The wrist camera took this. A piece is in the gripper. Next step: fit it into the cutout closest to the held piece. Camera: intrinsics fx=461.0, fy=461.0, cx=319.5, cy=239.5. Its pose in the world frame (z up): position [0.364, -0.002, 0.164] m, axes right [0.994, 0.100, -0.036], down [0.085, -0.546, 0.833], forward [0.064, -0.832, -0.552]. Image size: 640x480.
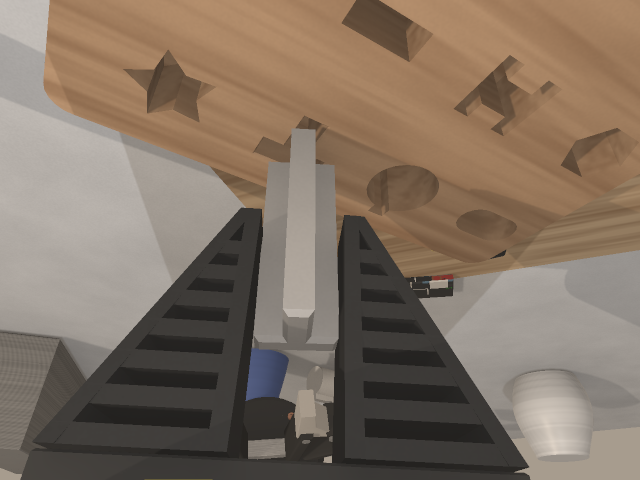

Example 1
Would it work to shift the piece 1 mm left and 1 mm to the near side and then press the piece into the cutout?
Not yet. Tilt the piece's back end 3° to the far side, pivoting on its leading end. Roll it 26° clockwise, as seen from its back end. Then make that move, and push it straight in.
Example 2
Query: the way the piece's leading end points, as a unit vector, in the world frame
[-0.03, -0.05, -1.00]
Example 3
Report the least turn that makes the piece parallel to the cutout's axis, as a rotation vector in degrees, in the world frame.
[3, -2, 0]
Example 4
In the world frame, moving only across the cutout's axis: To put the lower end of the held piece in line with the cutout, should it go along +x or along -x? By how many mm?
-x, 1 mm
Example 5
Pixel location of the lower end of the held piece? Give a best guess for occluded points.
(302,152)
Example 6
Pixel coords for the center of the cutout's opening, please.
(299,145)
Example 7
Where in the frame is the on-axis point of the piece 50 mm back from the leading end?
(297,314)
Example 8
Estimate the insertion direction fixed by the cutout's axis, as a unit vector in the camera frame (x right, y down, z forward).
[0.04, -0.83, 0.55]
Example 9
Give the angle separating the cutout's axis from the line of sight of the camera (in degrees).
45°
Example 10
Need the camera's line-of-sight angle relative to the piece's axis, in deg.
43°
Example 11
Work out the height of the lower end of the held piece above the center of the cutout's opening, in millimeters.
2 mm
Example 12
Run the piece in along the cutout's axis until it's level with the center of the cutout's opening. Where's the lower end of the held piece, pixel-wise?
(302,146)
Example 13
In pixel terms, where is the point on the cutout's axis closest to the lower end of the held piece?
(299,150)
